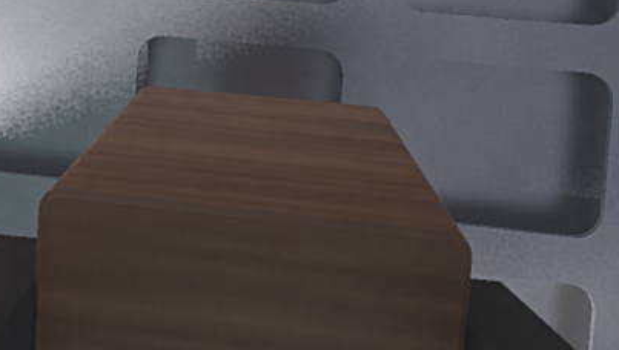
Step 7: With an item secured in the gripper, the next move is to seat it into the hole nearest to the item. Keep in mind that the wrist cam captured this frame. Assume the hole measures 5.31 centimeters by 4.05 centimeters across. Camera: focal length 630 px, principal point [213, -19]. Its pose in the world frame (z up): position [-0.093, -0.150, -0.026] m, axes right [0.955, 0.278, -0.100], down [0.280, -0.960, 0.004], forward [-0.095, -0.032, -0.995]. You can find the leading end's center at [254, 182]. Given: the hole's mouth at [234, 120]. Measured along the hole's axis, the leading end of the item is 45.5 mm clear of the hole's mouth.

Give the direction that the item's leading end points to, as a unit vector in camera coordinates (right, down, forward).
[0.10, -0.06, 0.99]
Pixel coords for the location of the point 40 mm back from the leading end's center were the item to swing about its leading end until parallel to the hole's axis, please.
[242, 288]
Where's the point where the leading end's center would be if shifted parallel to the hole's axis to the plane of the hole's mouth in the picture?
[260, 125]
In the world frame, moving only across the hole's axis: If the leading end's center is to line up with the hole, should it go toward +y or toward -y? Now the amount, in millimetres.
-y, 0.8 mm
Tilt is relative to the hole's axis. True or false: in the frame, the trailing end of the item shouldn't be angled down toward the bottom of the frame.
True
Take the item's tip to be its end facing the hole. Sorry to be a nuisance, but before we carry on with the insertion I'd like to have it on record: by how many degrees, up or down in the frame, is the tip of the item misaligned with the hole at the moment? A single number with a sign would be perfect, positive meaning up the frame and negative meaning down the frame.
+3°
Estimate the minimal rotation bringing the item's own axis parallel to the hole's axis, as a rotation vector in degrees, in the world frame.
[-3, -1, 0]
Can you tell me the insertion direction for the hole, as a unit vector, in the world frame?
[0.00, 0.00, -1.00]
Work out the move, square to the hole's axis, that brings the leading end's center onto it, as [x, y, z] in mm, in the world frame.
[-6.6, -0.8, 0.0]
